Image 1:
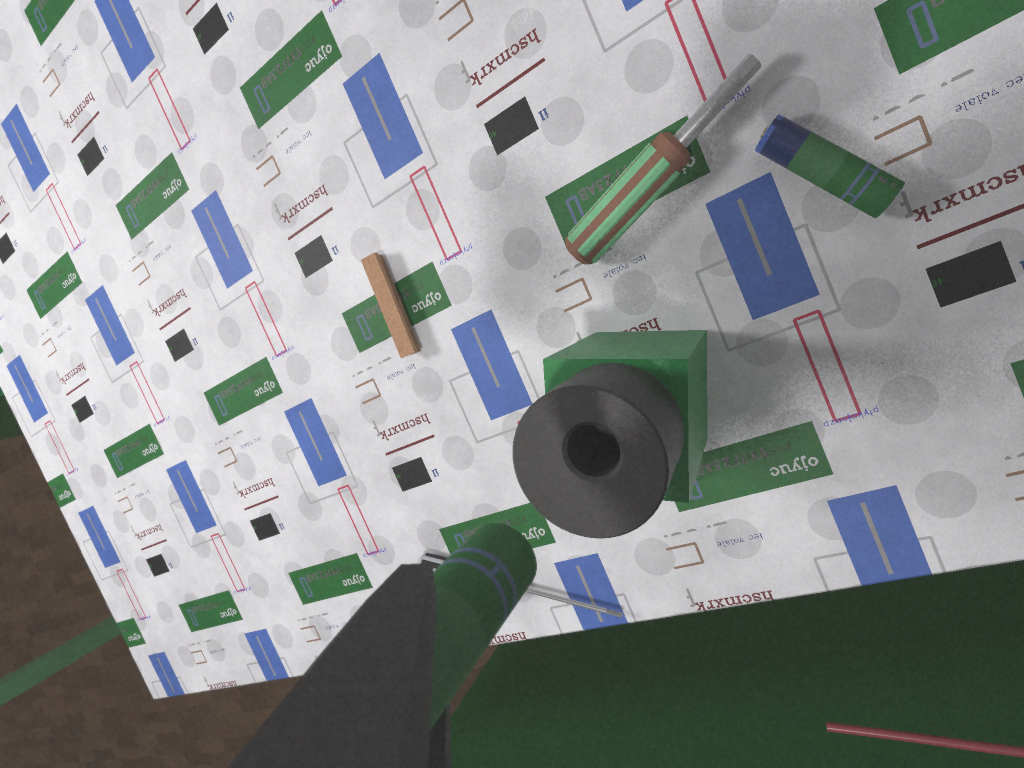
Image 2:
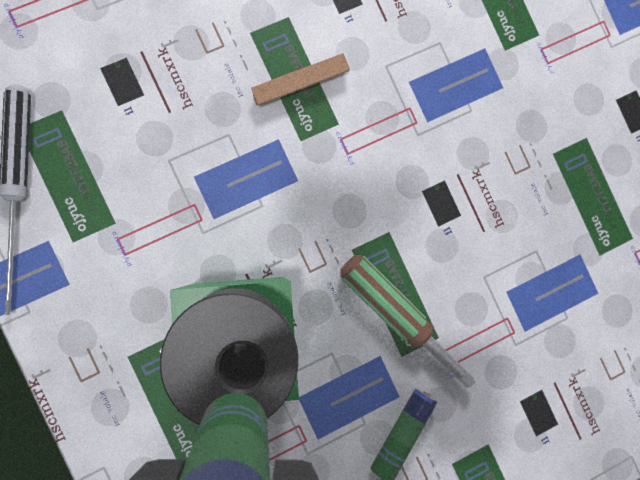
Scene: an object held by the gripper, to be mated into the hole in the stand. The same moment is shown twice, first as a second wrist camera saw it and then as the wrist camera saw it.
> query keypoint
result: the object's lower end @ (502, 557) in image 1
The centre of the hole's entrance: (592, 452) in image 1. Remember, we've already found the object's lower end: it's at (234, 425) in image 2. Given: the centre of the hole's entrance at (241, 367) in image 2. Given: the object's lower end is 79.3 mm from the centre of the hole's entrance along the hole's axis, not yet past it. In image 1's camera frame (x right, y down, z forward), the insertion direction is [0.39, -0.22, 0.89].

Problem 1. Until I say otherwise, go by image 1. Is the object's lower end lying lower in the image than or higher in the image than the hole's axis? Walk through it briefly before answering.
Tip at (502, 557), hole at (592, 452)
Gap along the axis ≈ 79.3 mm
Pushed straight in, it lands at (591, 450)
Its miss has a component of 2.0 px toward the top of the picture
Scale that way ≈ 2.55 px/mm
Offset = 2.0 / 2.55 = 0.8 mm
So: Higher
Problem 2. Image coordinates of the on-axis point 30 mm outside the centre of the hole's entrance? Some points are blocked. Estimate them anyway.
(566, 483)
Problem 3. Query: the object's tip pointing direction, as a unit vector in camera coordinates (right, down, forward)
[0.39, -0.22, 0.89]
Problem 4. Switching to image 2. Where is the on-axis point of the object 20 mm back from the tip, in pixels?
(230, 452)
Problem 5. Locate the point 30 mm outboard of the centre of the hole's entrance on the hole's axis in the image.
(239, 383)
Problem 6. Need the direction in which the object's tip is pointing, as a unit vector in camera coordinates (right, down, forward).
[-0.11, 0.04, 0.99]
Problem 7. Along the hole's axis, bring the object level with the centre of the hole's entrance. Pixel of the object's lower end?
(243, 367)
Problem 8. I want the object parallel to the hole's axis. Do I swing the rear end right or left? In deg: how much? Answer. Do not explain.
0°
